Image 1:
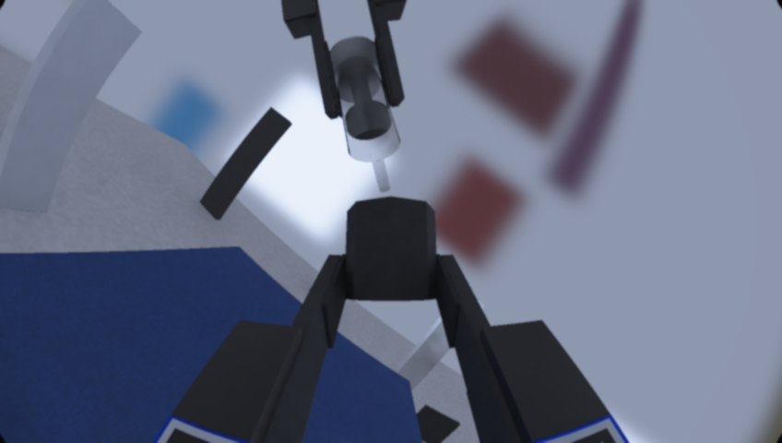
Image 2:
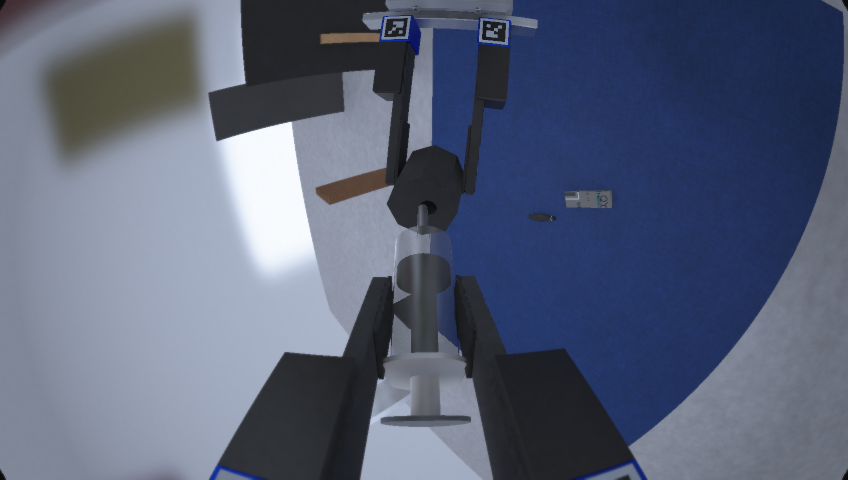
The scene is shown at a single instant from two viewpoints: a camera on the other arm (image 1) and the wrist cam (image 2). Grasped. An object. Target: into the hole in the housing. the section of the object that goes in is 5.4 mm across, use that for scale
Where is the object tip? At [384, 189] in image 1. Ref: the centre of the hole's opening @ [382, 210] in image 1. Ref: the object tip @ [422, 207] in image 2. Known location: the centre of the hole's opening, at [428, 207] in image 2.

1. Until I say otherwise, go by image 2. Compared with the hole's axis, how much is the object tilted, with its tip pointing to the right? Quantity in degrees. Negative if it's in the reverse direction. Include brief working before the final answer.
Tip at [422, 207]
50 mm back along its center line: [424, 309]
If it were straight, that would be at [391, 297]
The difference has a component of 35.6 px to the right
At about 2.92 px/mm, that's 35.6 / 2.92 = 12.2 mm
Its tail end leans asin(12.2 / 50) = 14° that way, so its tip points to the left
Answer: -14
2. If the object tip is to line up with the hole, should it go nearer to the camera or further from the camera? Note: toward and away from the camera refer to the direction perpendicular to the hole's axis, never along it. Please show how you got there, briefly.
Image 2: tip at [422, 207], hole at [428, 207]
Image 1: tip at [384, 189], hole at [382, 210]
Let g be the gap along the axis, d the offset away from image 2's camera, and s the offset to the right in image 2
s ≈ -2.4 mm
In image 2 it looks 0.8 mm out along the axis: 0.63 g + 0.78 d + 0.01 s = 0.8
In image 1 it looks 7.9 mm out along the axis: 0.96 g - 0.28 d - 0.08 s = 7.9
Solving: g = 6.7 mm, d = -4.4 mm
Answer: further
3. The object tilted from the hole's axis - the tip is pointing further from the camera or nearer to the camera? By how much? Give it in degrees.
3 degrees nearer
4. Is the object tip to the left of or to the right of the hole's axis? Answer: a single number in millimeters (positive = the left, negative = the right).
2.4
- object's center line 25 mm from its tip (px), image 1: [372, 139]
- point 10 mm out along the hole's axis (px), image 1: [382, 186]
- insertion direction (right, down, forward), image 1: [0.00, 0.97, -0.25]
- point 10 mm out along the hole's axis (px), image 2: [423, 220]
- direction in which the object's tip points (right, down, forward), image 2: [-0.01, -0.77, 0.63]
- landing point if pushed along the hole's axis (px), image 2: [425, 199]
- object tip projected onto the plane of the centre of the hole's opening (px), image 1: [384, 206]
